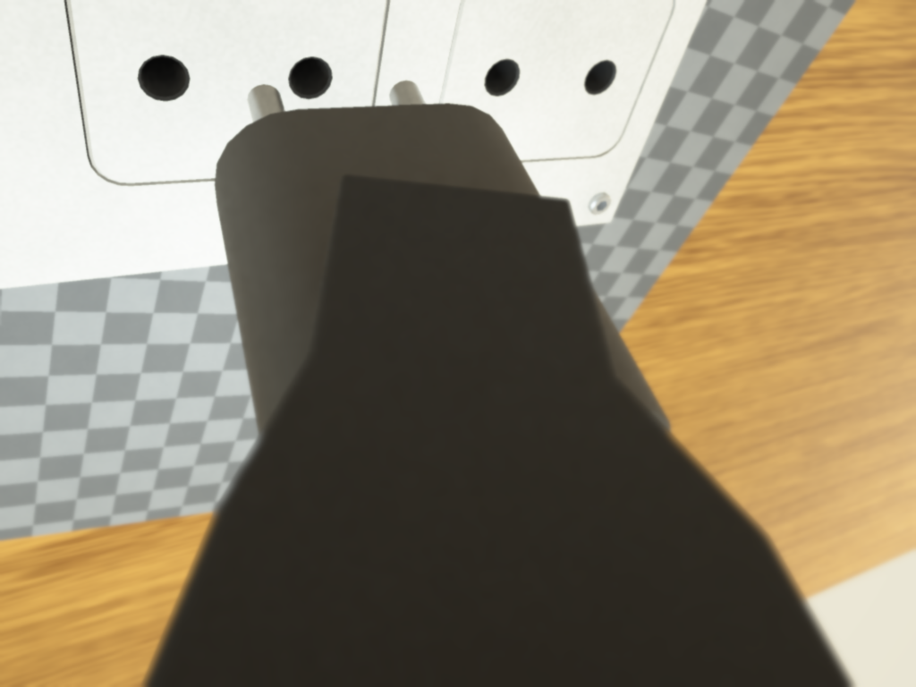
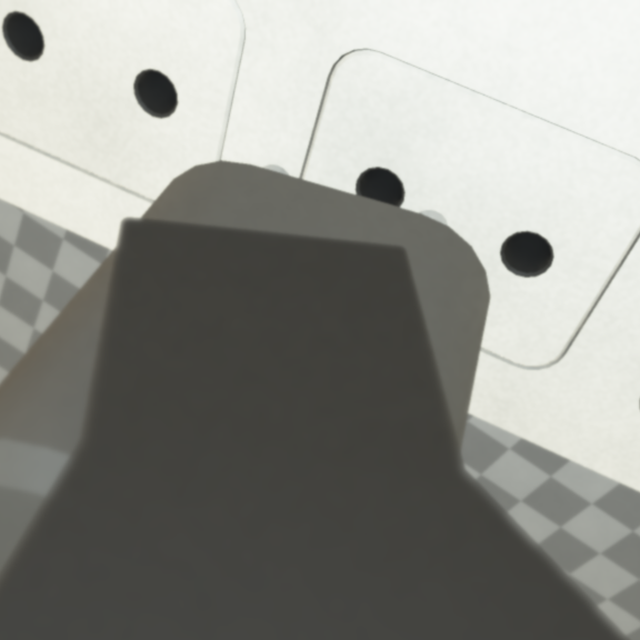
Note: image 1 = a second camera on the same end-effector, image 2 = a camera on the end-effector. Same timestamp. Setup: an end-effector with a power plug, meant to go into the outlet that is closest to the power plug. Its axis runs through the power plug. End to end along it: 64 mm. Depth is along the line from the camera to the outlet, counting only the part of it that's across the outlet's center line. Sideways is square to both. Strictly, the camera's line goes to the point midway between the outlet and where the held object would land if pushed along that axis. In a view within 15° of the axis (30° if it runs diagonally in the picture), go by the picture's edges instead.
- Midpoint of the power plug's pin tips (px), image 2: (351, 202)
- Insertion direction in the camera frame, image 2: [0.39, -0.63, 0.67]
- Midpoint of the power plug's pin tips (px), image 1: (335, 94)
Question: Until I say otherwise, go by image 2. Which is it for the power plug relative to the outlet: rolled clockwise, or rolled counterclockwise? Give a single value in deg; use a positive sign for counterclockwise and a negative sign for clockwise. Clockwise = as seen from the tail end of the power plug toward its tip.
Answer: 5
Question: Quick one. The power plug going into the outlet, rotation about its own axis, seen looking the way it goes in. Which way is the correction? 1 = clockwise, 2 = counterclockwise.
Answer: 1
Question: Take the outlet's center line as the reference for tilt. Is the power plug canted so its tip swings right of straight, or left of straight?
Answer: Left
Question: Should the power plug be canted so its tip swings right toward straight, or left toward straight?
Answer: Right
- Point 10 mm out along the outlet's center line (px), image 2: (430, 265)
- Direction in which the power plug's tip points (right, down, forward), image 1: [-0.31, -0.76, 0.57]
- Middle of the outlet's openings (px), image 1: (240, 78)
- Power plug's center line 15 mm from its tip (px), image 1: (361, 163)
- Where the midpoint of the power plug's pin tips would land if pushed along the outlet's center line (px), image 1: (325, 77)
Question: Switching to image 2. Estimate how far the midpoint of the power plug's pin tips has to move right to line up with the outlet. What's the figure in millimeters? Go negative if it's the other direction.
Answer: 11.4
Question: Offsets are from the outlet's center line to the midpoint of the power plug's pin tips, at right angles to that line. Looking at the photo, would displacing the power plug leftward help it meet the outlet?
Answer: No
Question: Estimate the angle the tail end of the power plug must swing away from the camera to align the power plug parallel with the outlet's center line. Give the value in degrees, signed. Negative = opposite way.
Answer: 5
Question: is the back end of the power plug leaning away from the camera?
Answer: no
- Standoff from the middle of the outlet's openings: 4.6 mm
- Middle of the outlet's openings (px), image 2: (452, 222)
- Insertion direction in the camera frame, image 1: [-0.41, -0.70, 0.59]
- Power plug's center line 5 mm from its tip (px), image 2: (342, 221)
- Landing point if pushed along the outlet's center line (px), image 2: (364, 184)
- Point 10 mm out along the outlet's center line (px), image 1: (259, 117)
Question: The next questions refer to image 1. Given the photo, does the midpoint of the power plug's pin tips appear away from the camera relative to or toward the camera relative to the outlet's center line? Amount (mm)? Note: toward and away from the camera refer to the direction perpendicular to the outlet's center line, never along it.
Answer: Away, 5.8 mm
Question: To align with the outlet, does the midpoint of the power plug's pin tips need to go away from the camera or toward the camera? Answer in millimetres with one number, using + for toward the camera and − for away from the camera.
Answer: 5.8
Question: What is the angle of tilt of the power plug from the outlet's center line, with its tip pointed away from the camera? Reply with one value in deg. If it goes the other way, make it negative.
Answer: -1
